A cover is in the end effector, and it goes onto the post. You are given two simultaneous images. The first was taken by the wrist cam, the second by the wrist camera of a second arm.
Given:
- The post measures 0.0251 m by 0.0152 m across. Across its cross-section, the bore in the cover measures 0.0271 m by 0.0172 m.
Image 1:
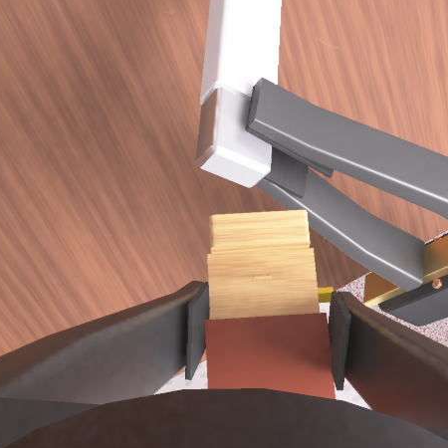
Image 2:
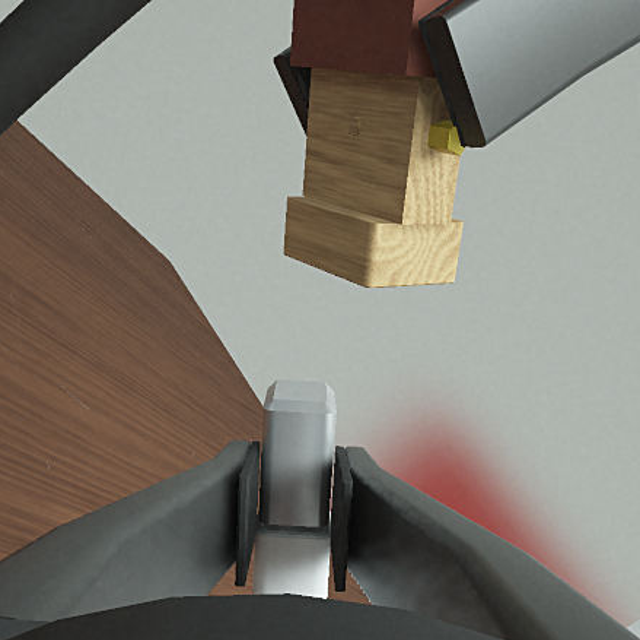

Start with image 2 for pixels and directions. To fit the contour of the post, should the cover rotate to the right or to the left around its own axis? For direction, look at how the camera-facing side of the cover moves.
Left
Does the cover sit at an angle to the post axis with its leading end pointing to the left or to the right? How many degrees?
1.5° left
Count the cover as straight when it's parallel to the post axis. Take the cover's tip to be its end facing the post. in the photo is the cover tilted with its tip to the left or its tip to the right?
left
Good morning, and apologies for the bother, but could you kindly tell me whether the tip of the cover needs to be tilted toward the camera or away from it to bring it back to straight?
Toward
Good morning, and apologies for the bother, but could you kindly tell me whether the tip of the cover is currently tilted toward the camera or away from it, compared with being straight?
Away
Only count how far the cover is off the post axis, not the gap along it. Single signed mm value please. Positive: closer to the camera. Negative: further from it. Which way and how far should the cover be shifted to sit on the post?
-4.7
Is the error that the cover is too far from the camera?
No
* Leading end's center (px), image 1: (258, 227)
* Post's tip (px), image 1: (232, 171)
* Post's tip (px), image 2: (300, 390)
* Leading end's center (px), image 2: (365, 268)
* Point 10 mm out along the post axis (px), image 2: (303, 343)
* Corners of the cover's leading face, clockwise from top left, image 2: (280, 254), (365, 251), (457, 283), (366, 288)
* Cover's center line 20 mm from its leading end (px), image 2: (377, 161)
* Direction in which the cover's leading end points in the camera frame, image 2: [-0.08, 0.89, 0.45]
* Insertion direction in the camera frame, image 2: [-0.06, 0.94, 0.33]
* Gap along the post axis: 26.5 mm
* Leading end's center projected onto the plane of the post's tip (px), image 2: (355, 398)
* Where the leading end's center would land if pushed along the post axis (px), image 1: (261, 160)
